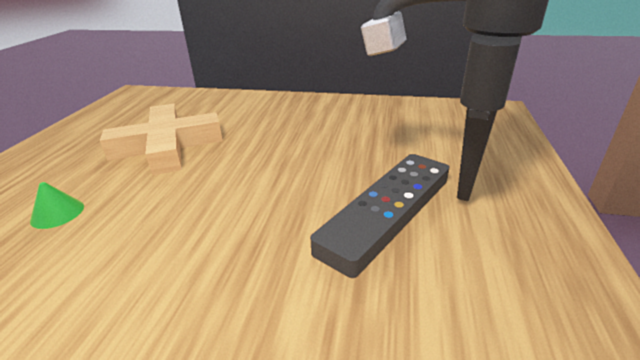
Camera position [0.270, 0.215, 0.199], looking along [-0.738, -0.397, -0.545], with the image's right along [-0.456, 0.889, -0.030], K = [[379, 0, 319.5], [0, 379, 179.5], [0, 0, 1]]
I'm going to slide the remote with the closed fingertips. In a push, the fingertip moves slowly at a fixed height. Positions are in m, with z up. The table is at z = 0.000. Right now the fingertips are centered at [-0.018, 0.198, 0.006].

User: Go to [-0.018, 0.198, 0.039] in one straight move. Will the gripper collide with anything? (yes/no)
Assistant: no
